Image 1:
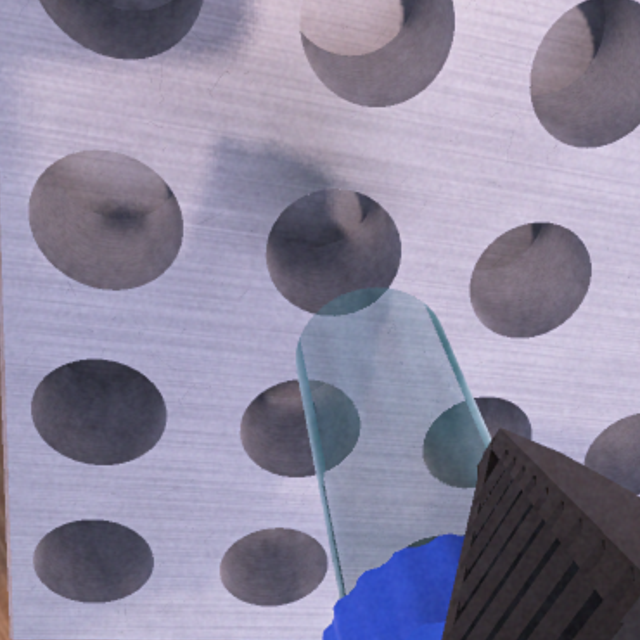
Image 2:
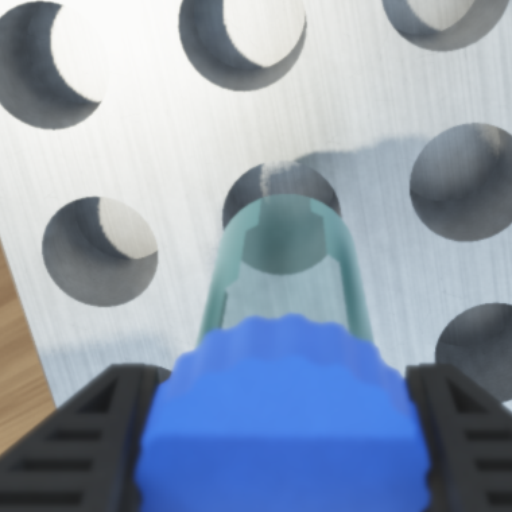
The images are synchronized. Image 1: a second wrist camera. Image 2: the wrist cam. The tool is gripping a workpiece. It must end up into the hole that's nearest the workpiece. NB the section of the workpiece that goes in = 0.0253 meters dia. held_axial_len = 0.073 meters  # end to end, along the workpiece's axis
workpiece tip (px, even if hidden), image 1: (371, 354)
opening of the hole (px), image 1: (334, 255)
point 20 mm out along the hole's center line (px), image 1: (349, 305)
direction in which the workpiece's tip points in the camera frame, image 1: [-0.21, -0.63, 0.75]
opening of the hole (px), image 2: (281, 219)
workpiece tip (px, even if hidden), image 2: (286, 259)
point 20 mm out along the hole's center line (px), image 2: (280, 249)
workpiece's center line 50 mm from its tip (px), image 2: (284, 386)
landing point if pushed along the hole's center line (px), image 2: (287, 208)
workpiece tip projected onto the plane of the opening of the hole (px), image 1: (343, 265)
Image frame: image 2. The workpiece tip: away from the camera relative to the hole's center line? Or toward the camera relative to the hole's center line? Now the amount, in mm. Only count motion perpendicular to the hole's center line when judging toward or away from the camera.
toward, 2.5 mm
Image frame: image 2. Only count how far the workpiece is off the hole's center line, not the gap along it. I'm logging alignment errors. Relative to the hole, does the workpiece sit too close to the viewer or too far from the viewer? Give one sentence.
It sits too close to the viewer.
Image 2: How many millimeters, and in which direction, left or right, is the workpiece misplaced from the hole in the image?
1.3 mm, right
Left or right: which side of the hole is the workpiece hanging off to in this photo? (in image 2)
right
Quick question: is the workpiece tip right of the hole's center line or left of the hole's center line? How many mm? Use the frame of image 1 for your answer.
right, 1.1 mm
